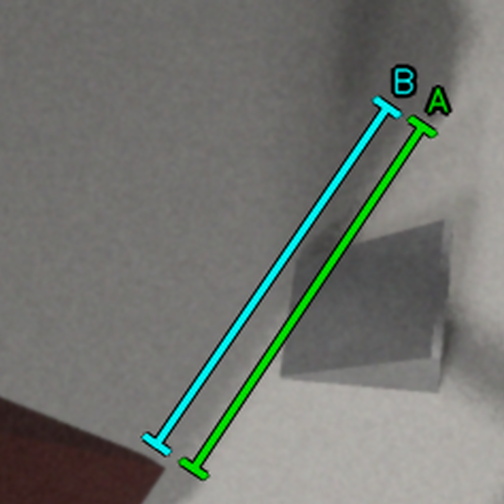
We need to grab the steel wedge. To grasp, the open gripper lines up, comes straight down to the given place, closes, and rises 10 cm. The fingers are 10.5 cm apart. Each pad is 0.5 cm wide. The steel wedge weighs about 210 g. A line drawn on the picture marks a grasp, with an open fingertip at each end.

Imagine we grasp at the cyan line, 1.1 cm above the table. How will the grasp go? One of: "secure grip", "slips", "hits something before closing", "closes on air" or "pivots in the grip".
closes on air
